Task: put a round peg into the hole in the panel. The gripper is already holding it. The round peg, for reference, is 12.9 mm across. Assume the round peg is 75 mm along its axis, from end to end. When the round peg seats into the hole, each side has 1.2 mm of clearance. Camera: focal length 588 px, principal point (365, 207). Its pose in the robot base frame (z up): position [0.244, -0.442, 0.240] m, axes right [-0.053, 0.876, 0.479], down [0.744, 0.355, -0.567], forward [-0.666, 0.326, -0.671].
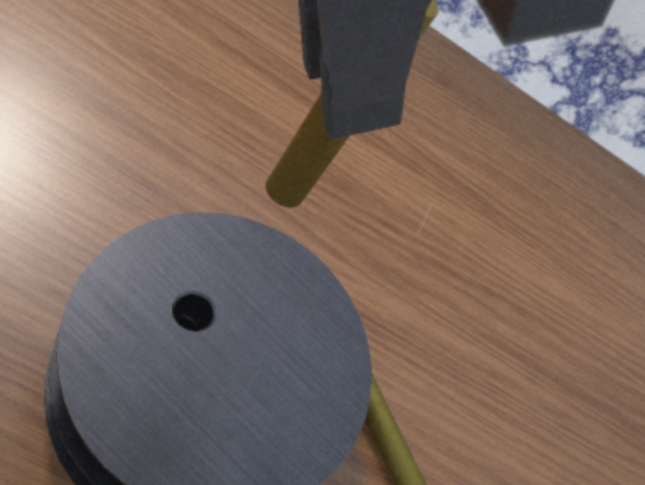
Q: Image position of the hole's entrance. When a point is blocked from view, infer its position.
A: (194, 311)
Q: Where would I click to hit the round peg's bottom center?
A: (284, 190)
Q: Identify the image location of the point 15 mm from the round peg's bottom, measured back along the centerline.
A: (304, 160)
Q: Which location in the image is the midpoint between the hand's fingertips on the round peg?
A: (350, 92)
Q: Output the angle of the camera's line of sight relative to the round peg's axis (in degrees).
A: 44
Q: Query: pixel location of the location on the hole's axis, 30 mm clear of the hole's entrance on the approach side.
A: (219, 271)
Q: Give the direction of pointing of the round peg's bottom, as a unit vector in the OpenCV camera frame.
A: [-0.48, 0.56, 0.68]
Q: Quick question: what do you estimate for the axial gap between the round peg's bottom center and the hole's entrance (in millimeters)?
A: 71
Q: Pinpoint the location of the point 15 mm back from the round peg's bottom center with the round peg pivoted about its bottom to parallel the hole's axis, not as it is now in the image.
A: (304, 160)
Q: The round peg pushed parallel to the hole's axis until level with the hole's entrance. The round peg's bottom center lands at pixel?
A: (215, 296)
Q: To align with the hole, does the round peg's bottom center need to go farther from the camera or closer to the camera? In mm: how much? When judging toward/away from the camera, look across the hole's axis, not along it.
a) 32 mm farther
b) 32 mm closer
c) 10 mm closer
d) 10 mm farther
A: c
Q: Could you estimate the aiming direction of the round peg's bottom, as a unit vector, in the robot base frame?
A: [-0.01, 0.00, -1.00]
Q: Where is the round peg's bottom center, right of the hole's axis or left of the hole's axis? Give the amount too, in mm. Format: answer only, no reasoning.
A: 4 mm right
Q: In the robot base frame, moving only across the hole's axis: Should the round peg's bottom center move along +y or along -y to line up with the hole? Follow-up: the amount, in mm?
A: 6 mm -y
